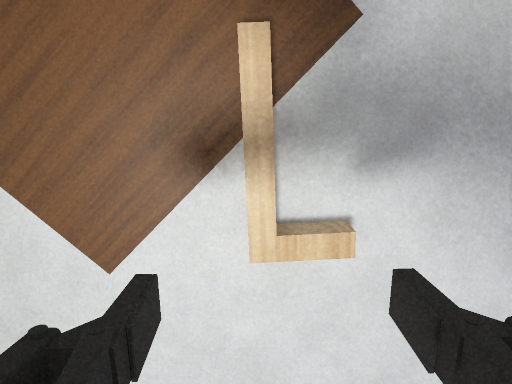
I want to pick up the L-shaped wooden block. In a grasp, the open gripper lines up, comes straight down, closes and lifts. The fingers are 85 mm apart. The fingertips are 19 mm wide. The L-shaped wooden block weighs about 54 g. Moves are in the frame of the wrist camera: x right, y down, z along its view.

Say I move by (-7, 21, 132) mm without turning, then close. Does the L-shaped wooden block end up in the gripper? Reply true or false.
false

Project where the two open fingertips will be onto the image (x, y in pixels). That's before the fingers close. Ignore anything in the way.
(197, 272) and (313, 270)

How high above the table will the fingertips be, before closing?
5 mm
